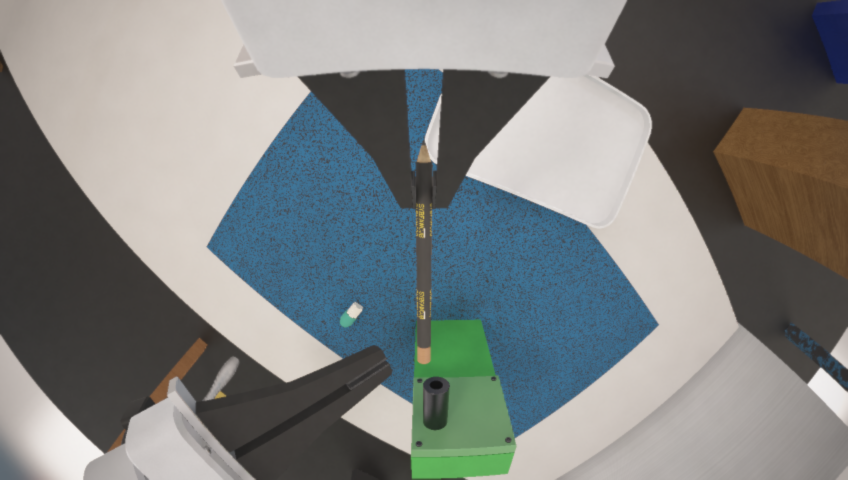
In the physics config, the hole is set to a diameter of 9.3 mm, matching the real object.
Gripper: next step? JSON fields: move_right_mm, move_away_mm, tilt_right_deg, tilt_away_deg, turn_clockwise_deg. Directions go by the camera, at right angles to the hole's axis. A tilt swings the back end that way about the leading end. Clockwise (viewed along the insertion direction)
{"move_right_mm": 8.5, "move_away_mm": 0.7, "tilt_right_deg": 0, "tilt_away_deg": 0, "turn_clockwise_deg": 0}
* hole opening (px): [436, 384]
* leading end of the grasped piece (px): [423, 360]
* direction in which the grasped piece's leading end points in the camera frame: [0.00, 0.94, 0.33]
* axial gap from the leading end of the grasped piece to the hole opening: 22.7 mm
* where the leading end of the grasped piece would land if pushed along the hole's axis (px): [423, 385]
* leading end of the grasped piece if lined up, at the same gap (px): [437, 360]
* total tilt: 0°
